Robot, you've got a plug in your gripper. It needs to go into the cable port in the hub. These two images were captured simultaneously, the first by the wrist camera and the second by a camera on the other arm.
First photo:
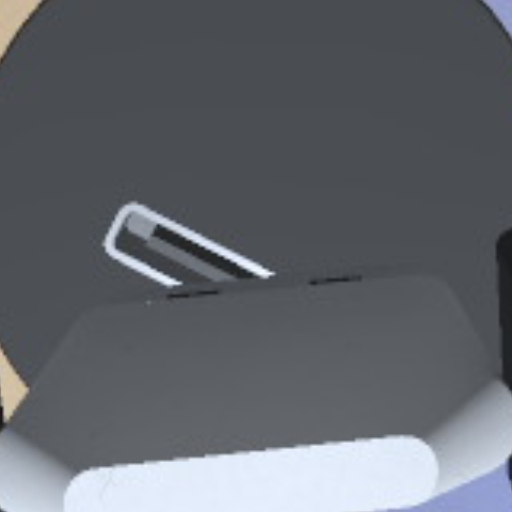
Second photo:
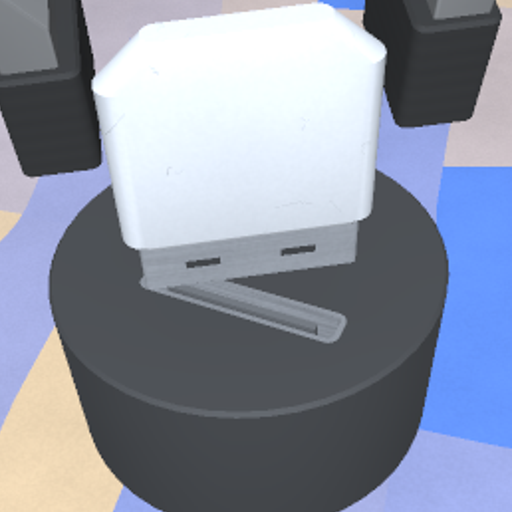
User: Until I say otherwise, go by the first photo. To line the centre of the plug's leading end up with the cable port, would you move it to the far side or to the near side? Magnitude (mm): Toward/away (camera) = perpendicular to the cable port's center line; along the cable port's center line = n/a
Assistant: 2 mm to the far side

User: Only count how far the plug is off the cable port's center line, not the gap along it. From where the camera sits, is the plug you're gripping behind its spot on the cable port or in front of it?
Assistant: In front

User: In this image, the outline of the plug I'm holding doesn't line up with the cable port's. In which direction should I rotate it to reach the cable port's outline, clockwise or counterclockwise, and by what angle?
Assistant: Clockwise, 33°.

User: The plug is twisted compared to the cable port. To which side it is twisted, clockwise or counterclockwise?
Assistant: Counterclockwise

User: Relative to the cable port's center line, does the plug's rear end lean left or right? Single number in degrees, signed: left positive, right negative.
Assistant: 0
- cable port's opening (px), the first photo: x=251, y=295
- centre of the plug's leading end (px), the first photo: x=267, y=297
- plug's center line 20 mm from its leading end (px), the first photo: x=262, y=364
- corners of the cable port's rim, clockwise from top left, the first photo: x=129, y=208, x=392, y=343, x=372, y=381, x=109, y=246
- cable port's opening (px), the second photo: x=239, y=300
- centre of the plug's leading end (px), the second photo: x=249, y=267
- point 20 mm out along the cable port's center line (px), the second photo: x=233, y=207
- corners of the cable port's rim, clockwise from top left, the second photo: x=157, y=265, x=342, y=318, x=331, y=339, x=143, y=283
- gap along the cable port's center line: 6 mm
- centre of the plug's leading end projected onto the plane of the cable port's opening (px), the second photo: x=251, y=293
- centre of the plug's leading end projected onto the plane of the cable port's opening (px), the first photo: x=268, y=281
